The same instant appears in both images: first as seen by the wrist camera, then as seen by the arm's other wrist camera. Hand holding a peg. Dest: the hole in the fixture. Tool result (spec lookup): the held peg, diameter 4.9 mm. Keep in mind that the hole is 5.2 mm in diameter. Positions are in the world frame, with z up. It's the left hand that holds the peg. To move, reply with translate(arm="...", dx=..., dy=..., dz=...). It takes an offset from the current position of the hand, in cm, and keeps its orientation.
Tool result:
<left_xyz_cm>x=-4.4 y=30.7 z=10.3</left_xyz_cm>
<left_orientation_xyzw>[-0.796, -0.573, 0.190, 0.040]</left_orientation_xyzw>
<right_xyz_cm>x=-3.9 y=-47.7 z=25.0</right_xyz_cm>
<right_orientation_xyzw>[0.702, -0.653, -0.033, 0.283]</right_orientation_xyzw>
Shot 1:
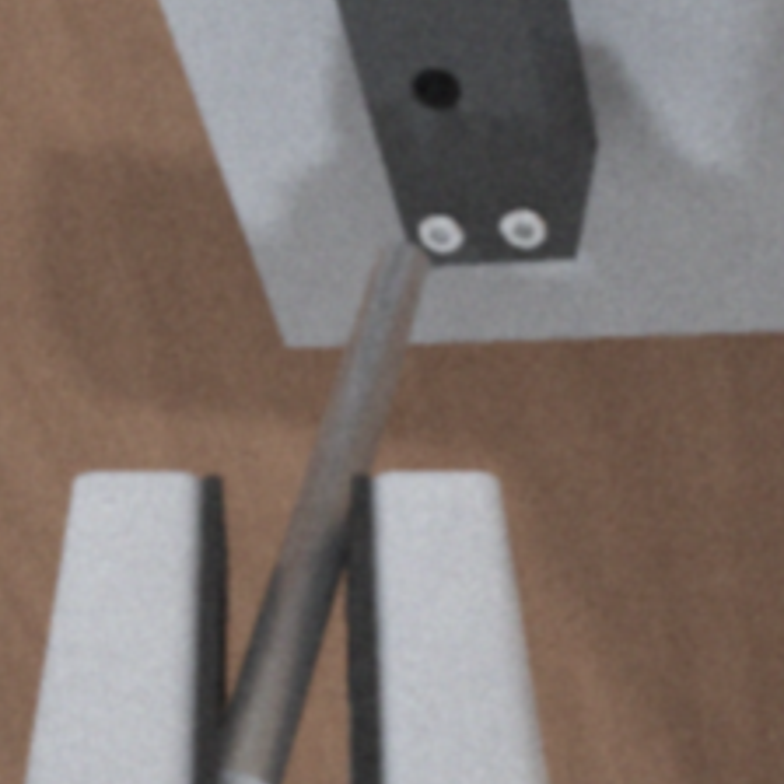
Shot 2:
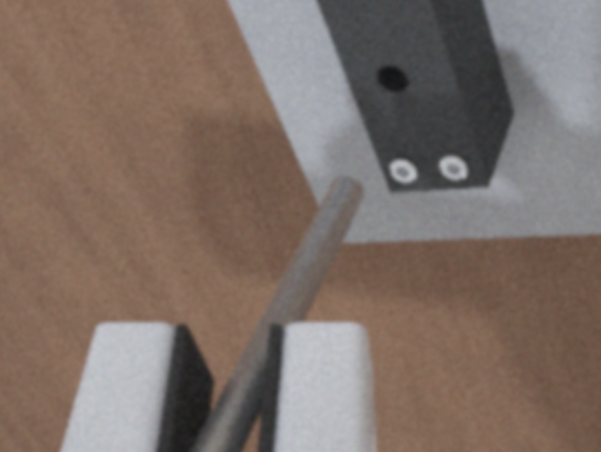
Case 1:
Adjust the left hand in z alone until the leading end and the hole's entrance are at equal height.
translate(arm="left", dx=0.0, dy=0.0, dz=-2.9)

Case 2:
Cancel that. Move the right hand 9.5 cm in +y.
translate(arm="right", dx=0.0, dy=9.5, dz=0.0)
